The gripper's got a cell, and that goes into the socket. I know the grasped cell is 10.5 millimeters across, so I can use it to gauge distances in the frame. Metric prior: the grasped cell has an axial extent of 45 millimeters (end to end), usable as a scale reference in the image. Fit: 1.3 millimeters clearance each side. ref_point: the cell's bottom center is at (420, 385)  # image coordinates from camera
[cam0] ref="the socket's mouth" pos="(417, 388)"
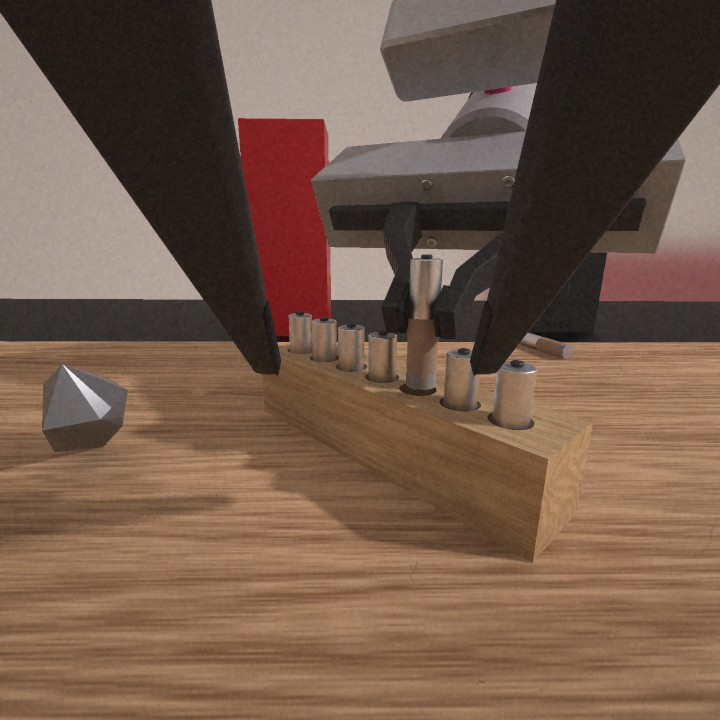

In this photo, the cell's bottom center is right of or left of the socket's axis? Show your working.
Bottom at (420, 385), socket at (417, 388)
Gap along the axis ≈ 0.2 mm
Pushed straight in, it lands at (420, 386)
Its miss has a component of 2.6 px right
Scale that way ≈ 2.86 px/mm
Offset = 2.6 / 2.86 = 0.9 mm
Final answer: Right
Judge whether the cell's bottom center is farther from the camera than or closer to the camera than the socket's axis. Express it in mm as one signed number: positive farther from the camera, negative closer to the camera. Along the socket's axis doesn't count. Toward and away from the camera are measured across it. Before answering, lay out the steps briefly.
Bottom at (420, 385), socket at (417, 388)
Gap along the axis ≈ 0.2 mm
Pushed straight in, it lands at (420, 386)
Its miss has a component of 3.0 px farther from the camera
Scale that way ≈ 0.99 px/mm
Offset = 3.0 / 0.99 = 3.0 mm
Final answer: +3.0
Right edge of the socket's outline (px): (436, 390)
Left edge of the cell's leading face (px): (406, 384)
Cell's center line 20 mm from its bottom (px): (423, 330)
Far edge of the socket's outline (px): (418, 382)
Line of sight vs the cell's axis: 70°
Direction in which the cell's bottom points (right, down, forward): [-0.01, 0.96, 0.29]
